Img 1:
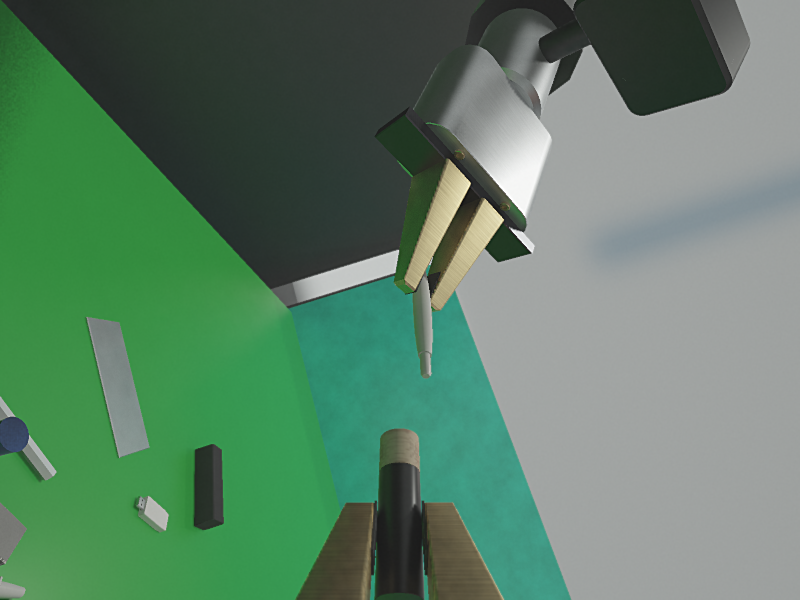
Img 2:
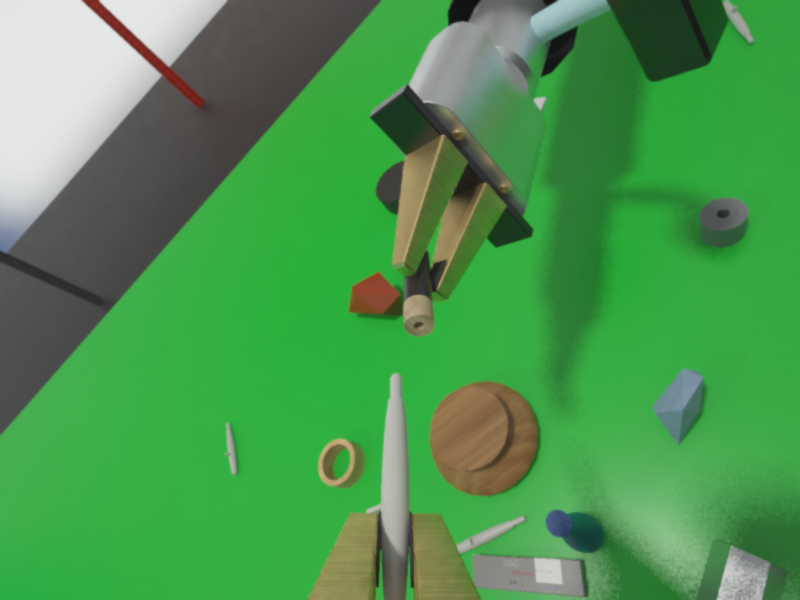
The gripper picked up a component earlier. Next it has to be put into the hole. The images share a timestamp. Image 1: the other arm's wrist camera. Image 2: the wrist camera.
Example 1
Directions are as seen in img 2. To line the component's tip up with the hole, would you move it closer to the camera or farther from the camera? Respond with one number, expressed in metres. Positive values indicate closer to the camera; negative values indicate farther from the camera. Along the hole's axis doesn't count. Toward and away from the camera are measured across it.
-0.005

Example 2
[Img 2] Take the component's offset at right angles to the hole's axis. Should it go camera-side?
No.

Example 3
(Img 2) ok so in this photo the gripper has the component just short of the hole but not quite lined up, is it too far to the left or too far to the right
too far to the left

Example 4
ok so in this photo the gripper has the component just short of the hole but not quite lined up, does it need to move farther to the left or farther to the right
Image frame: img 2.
farther to the right

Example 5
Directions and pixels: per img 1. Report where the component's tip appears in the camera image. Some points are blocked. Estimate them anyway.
(426,376)

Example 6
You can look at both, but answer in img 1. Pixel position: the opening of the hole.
(399,439)

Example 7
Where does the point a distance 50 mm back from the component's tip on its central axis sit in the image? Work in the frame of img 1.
(420,285)

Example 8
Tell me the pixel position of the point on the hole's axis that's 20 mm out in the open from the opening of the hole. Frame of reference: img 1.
(399,386)

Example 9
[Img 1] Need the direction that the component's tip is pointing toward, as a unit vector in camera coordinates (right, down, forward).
[0.00, 0.65, -0.76]

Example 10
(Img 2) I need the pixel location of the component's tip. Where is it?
(396,375)

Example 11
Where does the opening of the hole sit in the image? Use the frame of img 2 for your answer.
(419,325)

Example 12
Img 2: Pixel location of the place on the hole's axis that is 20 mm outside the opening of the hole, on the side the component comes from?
(420,369)

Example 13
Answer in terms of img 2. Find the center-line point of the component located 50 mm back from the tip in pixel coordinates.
(395,545)

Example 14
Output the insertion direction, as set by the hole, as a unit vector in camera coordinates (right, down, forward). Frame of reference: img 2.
[0.00, -0.70, 0.72]

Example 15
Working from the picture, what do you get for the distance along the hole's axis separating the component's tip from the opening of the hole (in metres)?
0.026 m

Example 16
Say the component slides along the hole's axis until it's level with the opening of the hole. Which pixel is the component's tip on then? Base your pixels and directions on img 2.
(397,316)

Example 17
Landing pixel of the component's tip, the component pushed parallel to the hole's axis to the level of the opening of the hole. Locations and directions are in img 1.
(430,444)
